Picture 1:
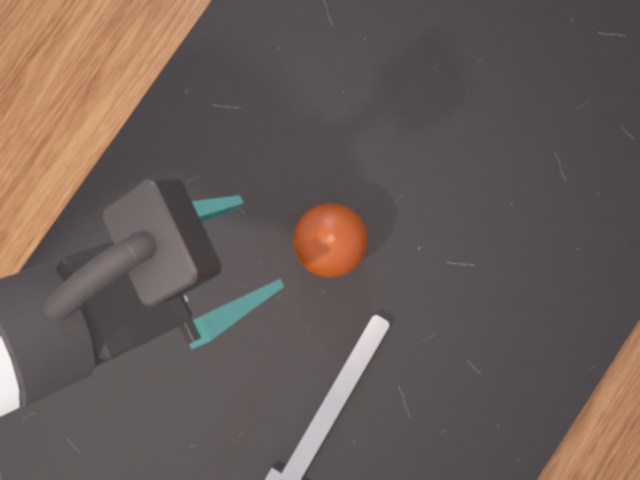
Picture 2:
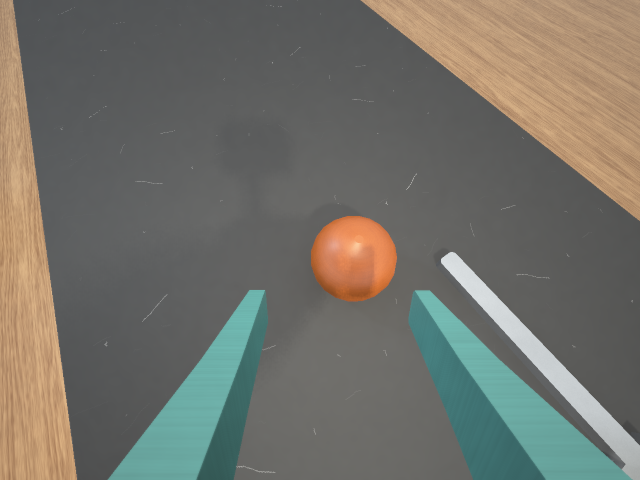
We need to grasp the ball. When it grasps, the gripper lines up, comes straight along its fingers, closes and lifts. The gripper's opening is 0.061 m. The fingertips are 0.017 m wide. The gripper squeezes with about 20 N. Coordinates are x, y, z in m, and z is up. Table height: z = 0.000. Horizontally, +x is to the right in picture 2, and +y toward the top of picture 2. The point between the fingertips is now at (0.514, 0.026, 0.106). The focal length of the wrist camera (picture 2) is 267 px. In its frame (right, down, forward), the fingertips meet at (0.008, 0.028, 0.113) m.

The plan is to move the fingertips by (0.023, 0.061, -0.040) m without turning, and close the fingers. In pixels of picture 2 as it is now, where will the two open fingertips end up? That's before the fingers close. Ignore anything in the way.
(320, 226) and (411, 226)

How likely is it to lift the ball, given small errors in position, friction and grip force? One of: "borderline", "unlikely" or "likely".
unlikely

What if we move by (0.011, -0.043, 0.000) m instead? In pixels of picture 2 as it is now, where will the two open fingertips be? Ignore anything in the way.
(288, 427) and (460, 426)

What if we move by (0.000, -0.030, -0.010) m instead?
(264, 385) and (414, 385)

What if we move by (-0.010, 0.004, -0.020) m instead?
(254, 305) and (377, 305)

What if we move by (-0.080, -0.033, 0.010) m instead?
(7, 400) and (194, 399)

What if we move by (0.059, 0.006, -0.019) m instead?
(391, 303) and (512, 303)

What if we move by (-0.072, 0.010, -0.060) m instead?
(170, 311) and (266, 311)

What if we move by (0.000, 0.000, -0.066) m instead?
(283, 328) and (377, 328)

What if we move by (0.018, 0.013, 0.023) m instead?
(309, 256) and (474, 257)
